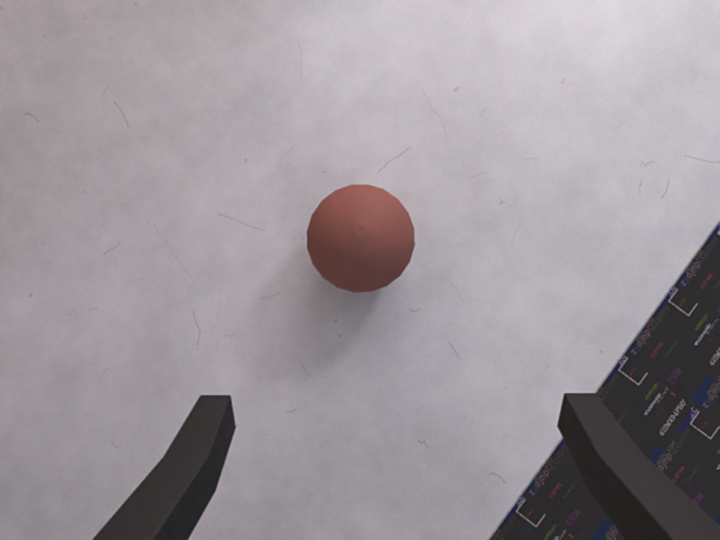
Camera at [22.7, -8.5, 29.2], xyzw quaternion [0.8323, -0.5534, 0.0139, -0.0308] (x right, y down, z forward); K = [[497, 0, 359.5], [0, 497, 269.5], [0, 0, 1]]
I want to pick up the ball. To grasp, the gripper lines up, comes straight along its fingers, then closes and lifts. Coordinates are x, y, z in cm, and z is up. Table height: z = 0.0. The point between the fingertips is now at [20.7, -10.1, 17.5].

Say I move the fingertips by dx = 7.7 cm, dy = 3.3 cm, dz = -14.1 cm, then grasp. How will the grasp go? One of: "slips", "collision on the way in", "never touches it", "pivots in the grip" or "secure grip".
slips

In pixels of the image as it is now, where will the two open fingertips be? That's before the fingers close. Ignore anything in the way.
[306, 190] and [449, 188]
